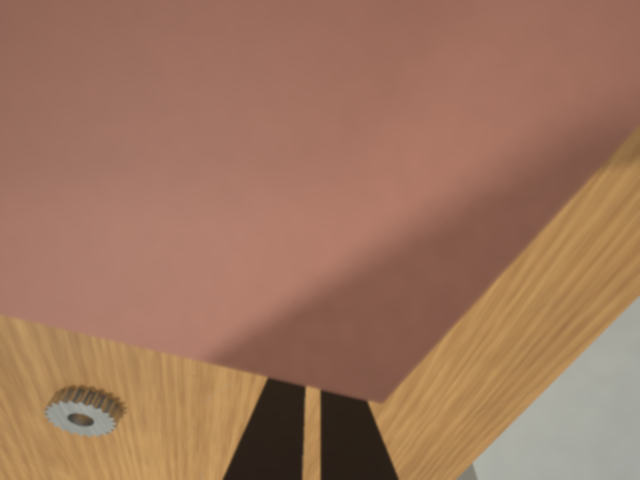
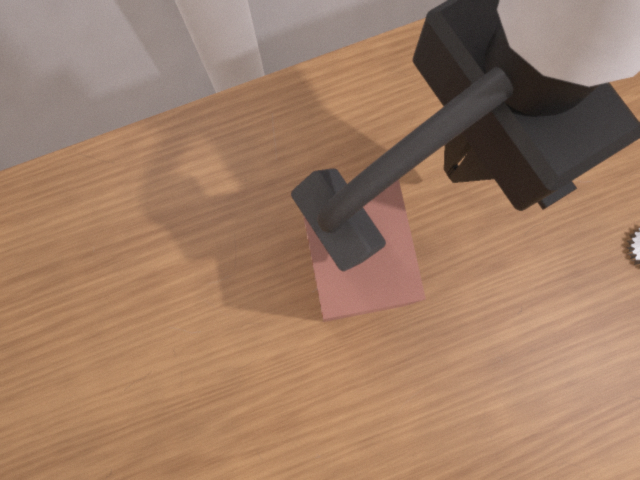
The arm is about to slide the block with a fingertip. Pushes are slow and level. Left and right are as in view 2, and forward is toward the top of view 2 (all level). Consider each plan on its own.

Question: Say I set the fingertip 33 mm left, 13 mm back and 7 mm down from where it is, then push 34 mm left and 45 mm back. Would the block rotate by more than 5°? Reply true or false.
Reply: true

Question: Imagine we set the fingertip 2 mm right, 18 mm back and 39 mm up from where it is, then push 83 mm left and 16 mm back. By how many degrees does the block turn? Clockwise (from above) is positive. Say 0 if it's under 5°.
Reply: -36

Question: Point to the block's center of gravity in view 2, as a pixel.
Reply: [357, 256]

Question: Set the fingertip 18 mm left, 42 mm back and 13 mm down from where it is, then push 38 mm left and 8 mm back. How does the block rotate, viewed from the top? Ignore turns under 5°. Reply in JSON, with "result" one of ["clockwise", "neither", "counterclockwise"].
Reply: {"result": "counterclockwise"}

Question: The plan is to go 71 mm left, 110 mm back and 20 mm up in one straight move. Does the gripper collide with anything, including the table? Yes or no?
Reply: Yes

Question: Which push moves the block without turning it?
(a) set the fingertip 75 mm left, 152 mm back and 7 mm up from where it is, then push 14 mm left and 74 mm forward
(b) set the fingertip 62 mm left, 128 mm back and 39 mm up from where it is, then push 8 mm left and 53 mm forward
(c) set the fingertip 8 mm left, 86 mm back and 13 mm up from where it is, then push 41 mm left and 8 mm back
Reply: (b)

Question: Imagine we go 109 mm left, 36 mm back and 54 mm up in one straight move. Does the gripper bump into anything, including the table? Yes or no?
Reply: Yes
